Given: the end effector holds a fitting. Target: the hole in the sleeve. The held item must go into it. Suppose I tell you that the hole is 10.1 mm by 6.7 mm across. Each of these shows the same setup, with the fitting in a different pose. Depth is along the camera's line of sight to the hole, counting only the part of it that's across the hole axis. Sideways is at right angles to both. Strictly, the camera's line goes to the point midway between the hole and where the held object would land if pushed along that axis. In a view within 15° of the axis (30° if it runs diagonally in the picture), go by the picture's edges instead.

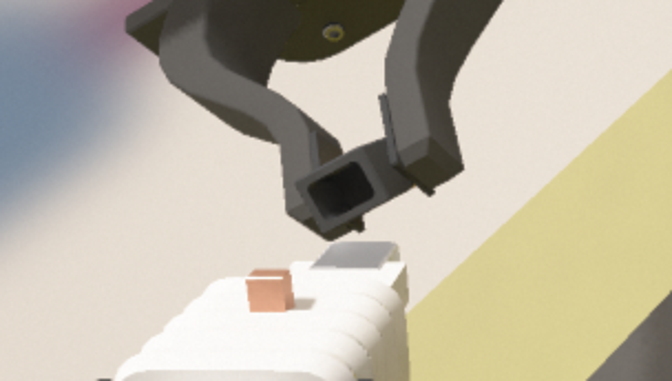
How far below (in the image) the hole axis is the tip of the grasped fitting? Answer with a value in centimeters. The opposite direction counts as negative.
1.03
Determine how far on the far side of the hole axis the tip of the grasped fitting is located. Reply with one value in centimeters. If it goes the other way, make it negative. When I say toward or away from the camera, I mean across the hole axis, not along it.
-0.87
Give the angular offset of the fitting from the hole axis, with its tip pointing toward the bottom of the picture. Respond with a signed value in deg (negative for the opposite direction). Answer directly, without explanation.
-8
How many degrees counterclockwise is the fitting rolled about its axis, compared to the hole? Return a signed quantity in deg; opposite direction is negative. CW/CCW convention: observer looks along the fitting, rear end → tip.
-28
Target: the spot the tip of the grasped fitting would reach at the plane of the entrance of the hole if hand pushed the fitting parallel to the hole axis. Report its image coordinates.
(418, 223)

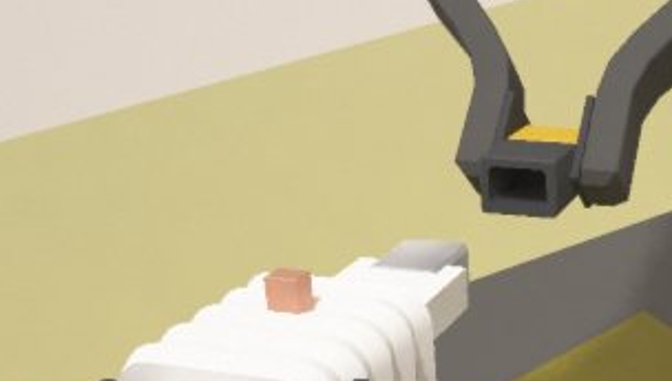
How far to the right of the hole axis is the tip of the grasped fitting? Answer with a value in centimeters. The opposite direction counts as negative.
-0.01
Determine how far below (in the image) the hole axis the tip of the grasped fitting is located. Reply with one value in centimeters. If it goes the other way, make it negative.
0.15
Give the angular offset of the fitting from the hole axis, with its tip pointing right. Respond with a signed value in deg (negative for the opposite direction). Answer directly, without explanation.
0
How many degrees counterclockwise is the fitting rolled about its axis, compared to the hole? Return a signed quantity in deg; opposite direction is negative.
0
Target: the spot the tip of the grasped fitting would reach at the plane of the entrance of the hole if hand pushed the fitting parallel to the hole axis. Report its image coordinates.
(517, 196)

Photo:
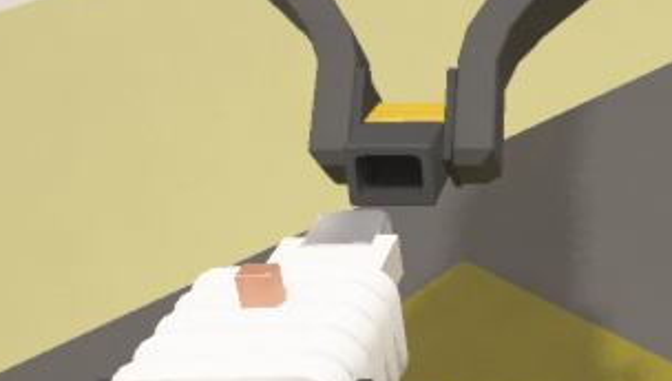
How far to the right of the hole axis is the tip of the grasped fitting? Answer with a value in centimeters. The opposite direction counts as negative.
-0.05
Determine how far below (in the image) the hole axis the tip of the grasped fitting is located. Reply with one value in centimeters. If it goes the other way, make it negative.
0.13
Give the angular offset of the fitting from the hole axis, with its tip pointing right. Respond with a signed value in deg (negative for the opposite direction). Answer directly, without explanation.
-1
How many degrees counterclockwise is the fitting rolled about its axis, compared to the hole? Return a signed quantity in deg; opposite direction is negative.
1
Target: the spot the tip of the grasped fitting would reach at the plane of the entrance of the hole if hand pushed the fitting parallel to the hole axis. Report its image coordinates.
(386, 184)

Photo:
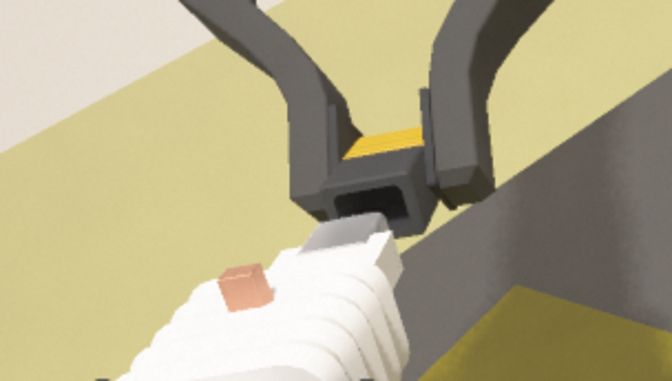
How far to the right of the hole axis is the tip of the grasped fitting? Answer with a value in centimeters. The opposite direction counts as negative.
0.00
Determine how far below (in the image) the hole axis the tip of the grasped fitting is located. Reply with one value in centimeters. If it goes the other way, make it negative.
0.01
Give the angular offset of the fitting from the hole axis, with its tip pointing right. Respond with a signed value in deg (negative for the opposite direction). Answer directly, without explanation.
0
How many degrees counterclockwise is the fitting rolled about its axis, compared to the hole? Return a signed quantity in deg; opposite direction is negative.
0
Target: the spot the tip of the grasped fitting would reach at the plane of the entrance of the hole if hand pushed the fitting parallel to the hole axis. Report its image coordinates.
(372, 211)

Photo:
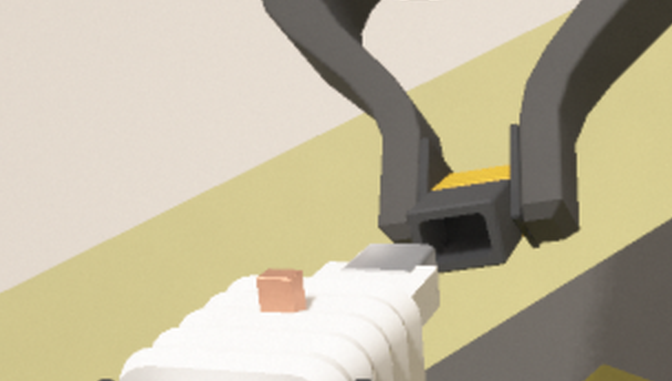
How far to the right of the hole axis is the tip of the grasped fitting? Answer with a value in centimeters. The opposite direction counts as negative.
-0.47
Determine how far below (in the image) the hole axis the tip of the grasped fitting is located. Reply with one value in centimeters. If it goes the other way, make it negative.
0.09
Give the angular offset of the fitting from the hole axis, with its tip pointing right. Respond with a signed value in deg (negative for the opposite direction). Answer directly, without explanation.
1
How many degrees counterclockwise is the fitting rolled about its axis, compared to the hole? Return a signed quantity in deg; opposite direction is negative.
-10
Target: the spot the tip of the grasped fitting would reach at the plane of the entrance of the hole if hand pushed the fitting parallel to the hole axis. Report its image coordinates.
(424, 243)

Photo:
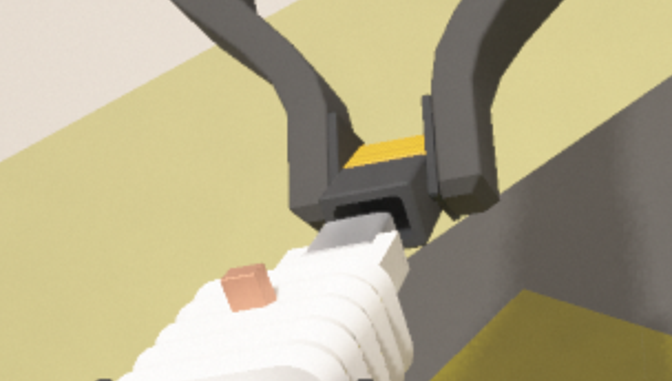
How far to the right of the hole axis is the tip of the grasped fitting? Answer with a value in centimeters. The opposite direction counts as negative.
0.00
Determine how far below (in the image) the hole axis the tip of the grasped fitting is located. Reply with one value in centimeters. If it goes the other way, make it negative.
0.00
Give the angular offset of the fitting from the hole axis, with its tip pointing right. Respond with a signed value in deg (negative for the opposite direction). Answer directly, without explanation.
0
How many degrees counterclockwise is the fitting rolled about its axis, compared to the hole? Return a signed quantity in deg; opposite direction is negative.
0
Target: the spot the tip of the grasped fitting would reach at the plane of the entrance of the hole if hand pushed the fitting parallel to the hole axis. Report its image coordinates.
(372, 222)

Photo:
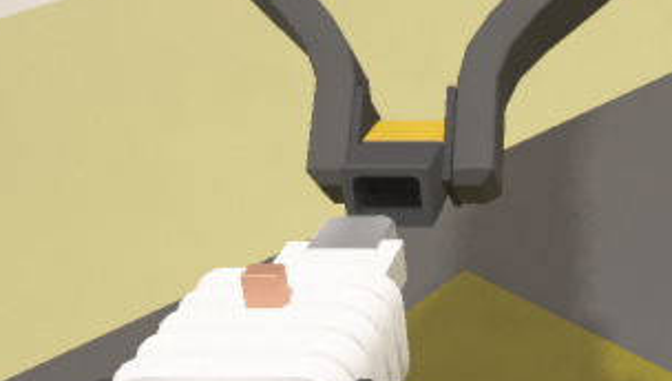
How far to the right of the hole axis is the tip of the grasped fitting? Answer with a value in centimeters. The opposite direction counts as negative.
0.00
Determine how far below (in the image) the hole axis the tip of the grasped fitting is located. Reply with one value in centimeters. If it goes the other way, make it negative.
0.00
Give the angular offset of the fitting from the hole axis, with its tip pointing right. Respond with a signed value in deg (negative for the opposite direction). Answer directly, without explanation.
0
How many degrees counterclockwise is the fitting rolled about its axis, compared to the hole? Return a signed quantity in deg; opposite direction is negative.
0
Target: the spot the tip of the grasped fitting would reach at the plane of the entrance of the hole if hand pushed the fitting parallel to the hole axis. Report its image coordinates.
(387, 197)

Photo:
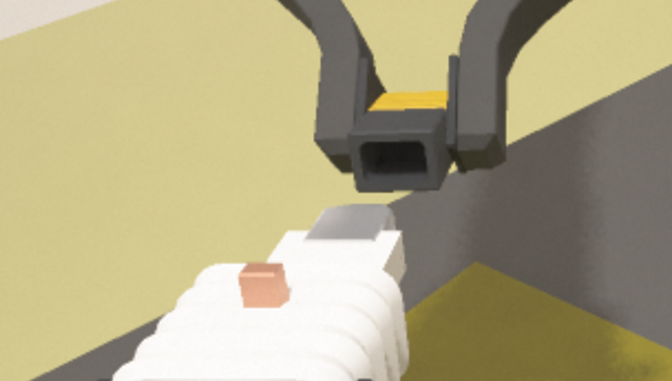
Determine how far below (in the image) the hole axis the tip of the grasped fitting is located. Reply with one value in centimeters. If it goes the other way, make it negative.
0.18
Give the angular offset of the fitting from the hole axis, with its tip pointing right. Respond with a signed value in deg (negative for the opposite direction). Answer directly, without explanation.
0
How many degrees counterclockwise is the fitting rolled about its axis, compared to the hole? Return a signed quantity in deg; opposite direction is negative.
-2
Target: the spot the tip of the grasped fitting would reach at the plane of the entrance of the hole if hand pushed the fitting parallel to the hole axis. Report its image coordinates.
(394, 173)
